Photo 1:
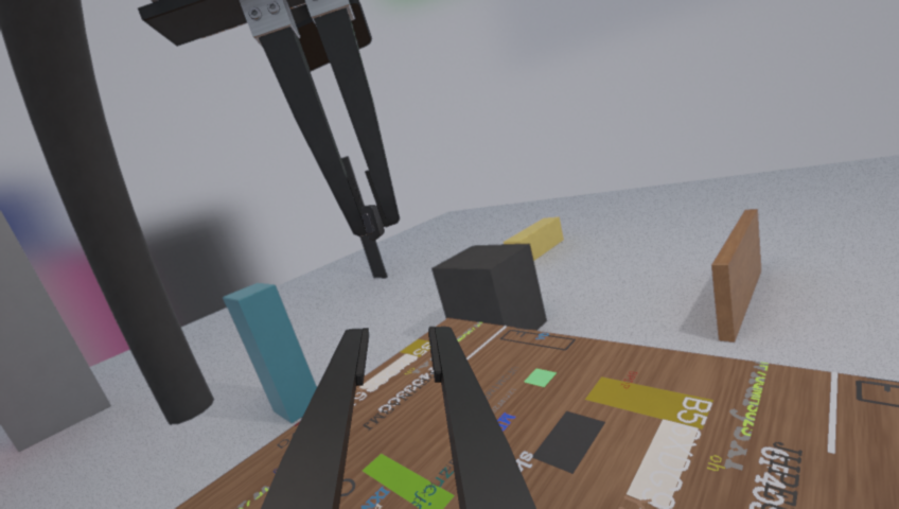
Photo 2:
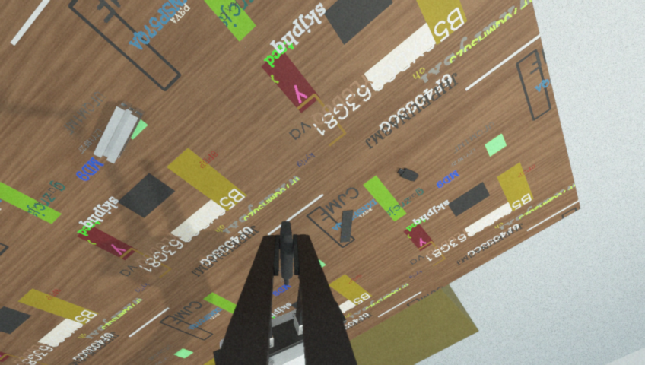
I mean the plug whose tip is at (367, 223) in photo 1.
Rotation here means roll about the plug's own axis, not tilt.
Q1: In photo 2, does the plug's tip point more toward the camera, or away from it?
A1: Away
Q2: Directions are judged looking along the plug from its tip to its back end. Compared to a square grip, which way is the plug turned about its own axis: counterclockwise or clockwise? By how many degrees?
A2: Clockwise, 4°
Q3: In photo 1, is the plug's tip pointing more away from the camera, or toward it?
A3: Toward
